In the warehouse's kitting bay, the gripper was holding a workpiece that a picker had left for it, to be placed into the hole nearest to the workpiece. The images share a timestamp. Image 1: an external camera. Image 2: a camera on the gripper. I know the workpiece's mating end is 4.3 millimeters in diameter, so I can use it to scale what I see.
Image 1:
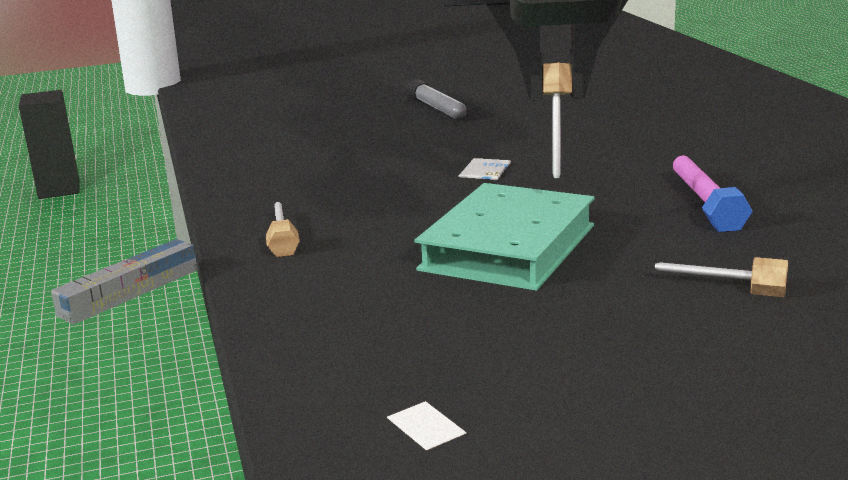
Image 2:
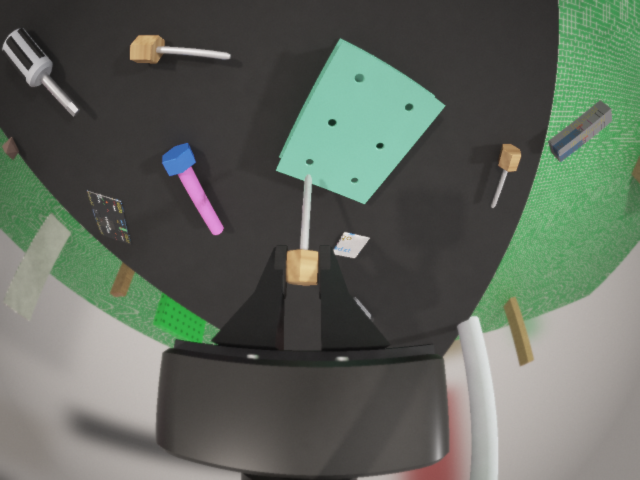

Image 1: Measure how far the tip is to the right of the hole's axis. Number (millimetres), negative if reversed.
0.1

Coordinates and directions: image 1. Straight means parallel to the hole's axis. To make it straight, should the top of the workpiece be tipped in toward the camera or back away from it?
It should be tipped 22 degrees in toward the camera.

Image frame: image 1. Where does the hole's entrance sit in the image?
(556, 201)

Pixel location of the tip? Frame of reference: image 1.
(556, 178)

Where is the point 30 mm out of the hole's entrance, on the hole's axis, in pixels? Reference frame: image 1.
(556, 150)

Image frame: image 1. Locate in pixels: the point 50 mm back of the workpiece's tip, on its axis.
(556, 87)

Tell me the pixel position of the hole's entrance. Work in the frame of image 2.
(309, 162)

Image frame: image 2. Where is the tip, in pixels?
(308, 175)

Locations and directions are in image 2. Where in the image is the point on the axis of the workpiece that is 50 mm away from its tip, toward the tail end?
(303, 259)

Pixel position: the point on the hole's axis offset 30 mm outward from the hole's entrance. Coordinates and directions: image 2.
(307, 193)

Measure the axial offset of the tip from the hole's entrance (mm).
14.1 mm

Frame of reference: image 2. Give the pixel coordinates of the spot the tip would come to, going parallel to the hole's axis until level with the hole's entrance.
(309, 162)

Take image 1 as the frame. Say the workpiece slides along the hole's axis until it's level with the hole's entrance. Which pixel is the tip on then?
(556, 201)

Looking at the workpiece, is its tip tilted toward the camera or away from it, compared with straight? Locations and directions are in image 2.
toward
